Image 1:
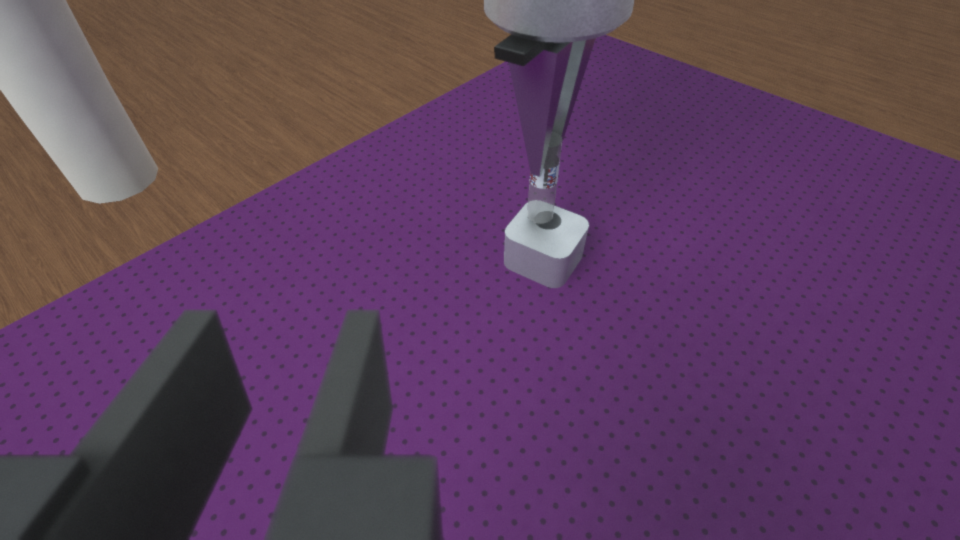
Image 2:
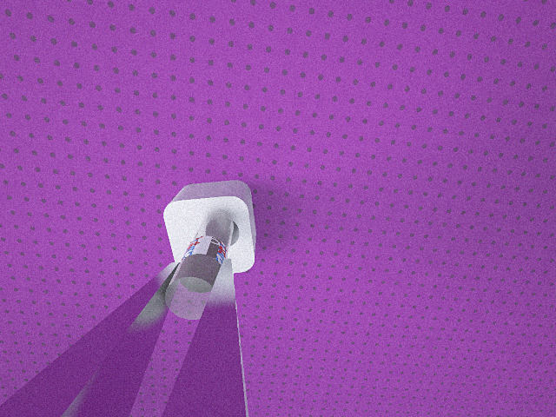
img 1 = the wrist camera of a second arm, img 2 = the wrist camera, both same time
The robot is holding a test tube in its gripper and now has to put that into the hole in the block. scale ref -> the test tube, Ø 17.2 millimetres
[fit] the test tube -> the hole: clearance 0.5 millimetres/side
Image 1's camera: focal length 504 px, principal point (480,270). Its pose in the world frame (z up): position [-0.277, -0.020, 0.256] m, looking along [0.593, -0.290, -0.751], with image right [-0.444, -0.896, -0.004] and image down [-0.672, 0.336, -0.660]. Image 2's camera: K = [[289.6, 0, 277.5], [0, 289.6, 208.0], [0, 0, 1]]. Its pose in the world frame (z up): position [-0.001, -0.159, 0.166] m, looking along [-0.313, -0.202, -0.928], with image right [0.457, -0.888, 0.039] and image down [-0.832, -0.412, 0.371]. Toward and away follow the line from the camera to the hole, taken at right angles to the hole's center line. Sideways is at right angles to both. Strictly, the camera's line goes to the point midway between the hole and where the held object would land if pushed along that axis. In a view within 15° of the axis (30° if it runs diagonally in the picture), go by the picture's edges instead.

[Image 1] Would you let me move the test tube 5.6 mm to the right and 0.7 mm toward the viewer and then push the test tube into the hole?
Yes. It's already straight, so go ahead.
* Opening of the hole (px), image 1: (547,220)
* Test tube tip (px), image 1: (539,215)
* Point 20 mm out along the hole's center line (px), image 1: (550,197)
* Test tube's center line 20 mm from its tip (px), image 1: (542,192)
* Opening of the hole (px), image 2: (222,232)
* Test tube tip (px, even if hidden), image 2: (217,225)
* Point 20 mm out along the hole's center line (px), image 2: (216,251)
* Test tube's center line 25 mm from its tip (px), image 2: (209,249)
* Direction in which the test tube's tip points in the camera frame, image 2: [-0.05, -0.35, 0.93]
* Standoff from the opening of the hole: 2.4 mm
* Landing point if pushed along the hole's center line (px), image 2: (217,223)
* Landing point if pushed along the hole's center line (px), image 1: (539,218)
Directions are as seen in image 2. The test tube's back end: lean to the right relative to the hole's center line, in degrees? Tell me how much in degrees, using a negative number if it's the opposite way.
0
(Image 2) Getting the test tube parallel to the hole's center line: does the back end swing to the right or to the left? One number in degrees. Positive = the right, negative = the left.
0
